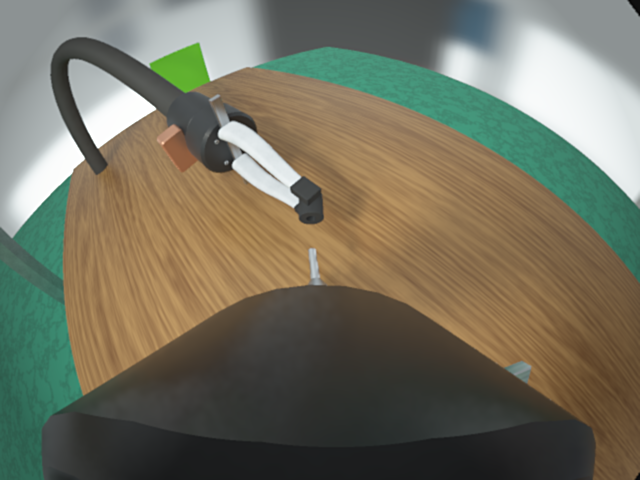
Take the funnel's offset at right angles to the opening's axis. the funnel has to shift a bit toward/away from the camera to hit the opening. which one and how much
away, 3 mm

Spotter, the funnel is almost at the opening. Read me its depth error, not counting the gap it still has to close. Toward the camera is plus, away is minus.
+3 mm

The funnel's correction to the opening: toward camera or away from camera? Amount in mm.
Away from camera, 3 mm.

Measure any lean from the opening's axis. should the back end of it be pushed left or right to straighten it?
left

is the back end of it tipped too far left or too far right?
right

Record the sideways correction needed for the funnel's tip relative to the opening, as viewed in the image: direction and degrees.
Right, 5°
